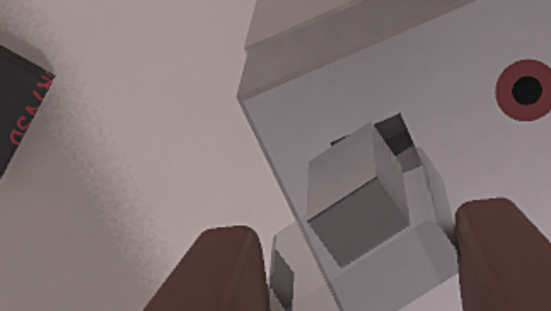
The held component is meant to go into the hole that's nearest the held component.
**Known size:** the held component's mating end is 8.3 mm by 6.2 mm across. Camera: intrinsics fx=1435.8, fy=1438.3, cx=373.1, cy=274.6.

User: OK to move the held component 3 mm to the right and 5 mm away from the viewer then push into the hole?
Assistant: Not yet. Turn the held component 10° clockwise, as seen from its rear end. Then make that move, and push it straight in.

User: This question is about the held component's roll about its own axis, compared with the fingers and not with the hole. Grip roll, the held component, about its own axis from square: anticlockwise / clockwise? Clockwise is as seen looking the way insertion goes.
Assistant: anticlockwise
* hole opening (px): [376, 153]
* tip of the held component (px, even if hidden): [354, 162]
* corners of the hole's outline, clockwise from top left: [329, 142], [400, 112], [423, 165], [353, 194]
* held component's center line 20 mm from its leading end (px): [358, 224]
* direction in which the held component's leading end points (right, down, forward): [-0.03, -0.38, 0.92]
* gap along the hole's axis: 17 mm
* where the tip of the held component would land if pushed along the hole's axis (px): [354, 119]
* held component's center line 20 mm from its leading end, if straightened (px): [356, 225]
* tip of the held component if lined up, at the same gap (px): [379, 199]
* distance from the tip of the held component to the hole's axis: 5 mm
